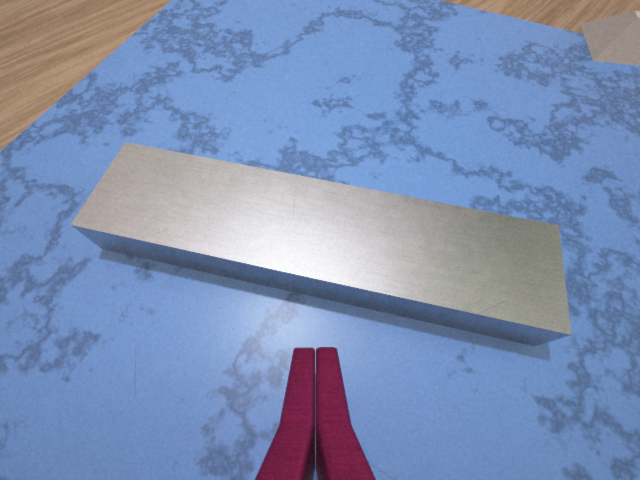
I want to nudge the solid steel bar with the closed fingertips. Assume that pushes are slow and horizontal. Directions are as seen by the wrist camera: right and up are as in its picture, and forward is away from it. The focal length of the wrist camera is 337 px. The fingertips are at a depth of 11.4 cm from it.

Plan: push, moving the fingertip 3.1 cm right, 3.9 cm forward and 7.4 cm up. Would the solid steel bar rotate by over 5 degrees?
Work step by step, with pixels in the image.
The push goes from (315, 370) to (385, 172).
In the image, it goes mostly up.
The center of mass is at (317, 237).
The push's line passes right of the center of mass.
Pushing up, right of the center of mass, turns it counterclockwise.
Answer: Yes.
